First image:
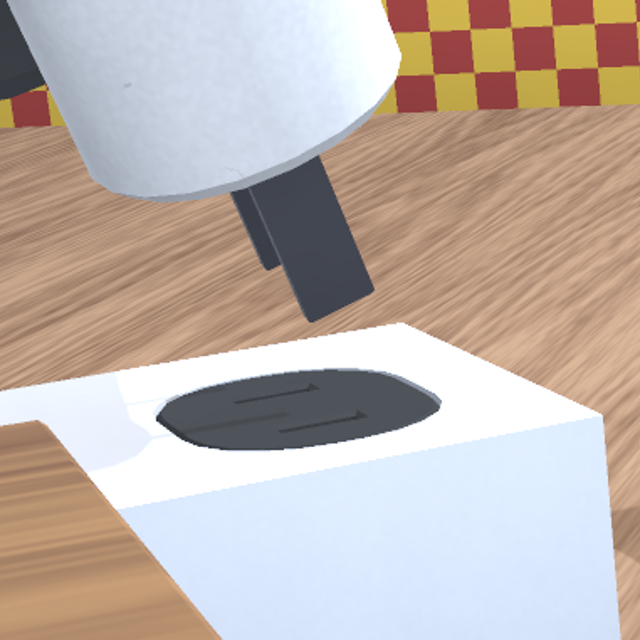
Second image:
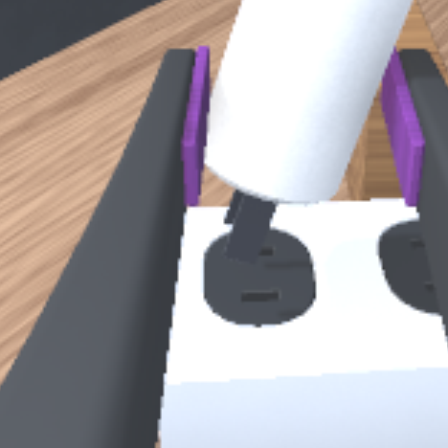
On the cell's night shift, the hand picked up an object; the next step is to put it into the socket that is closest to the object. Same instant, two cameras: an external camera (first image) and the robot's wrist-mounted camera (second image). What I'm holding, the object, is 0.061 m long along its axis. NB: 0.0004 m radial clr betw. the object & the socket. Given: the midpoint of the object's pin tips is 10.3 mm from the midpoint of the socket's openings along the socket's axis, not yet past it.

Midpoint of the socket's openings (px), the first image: [296, 407]
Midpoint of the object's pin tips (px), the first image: [318, 280]
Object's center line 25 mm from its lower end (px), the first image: [209, 27]
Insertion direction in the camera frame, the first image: [0.07, 0.96, 0.28]
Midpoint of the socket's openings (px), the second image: [258, 272]
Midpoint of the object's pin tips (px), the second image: [238, 243]
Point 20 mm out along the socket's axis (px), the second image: [258, 193]
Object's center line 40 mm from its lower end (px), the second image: [307, 53]
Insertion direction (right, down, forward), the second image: [0.00, 0.87, 0.49]
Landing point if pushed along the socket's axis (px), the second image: [239, 282]
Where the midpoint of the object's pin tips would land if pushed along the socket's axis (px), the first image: [331, 393]
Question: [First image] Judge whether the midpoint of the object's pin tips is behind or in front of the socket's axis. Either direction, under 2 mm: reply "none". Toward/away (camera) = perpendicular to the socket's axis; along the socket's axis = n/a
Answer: Behind
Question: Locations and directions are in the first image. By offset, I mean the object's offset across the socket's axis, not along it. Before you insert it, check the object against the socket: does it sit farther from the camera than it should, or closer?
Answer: Farther
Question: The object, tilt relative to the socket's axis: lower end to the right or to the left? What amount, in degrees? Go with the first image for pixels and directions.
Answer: Right, 15°
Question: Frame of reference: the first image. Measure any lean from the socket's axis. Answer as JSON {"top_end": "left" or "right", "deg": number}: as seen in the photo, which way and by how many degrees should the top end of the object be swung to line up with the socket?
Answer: {"top_end": "right", "deg": 15}
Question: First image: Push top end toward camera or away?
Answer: away
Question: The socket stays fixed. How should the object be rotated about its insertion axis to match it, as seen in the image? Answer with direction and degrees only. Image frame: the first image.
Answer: counterclockwise 4 degrees
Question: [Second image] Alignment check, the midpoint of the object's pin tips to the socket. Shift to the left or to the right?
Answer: Right
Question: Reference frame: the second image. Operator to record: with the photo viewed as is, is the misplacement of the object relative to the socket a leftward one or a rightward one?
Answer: Leftward
